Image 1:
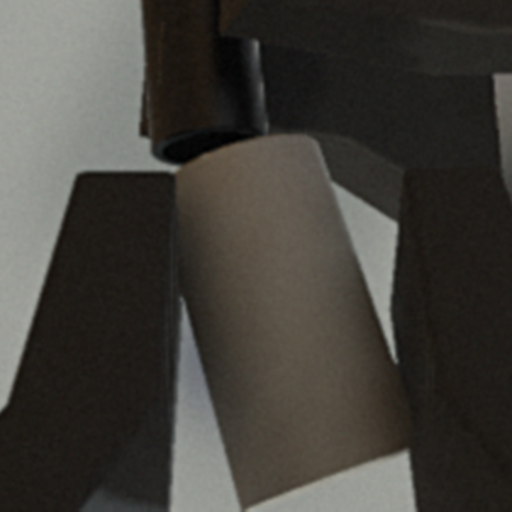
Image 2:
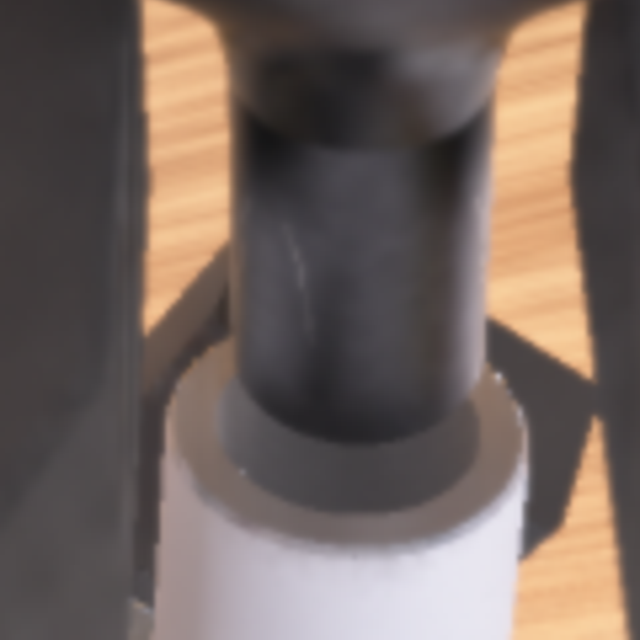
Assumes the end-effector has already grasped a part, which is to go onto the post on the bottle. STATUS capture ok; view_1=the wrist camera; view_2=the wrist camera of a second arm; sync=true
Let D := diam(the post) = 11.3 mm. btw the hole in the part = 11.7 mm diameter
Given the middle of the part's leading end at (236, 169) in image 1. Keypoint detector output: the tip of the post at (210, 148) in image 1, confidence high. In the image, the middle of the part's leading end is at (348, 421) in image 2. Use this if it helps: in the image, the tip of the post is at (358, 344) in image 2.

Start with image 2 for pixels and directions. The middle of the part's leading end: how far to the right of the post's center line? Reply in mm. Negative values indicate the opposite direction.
0
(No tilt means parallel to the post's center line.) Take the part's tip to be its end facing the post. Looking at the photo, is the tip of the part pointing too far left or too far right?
It's pointing too far right.
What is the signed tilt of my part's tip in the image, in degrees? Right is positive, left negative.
3°
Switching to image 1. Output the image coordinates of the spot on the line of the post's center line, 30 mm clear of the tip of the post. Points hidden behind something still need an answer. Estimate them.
(243, 503)
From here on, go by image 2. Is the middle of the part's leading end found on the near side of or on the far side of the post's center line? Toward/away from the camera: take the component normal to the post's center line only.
Near side
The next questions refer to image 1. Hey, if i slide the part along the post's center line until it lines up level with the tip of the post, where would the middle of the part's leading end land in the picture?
(234, 147)
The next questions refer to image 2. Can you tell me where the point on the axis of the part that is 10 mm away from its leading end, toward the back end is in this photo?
(332, 613)
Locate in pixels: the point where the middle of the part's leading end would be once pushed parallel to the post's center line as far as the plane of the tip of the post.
(348, 385)
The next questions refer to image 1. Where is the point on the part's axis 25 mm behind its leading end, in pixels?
(324, 447)
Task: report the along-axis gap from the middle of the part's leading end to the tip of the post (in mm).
2 mm
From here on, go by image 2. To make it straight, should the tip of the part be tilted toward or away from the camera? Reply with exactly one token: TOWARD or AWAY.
TOWARD
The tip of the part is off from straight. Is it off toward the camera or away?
away
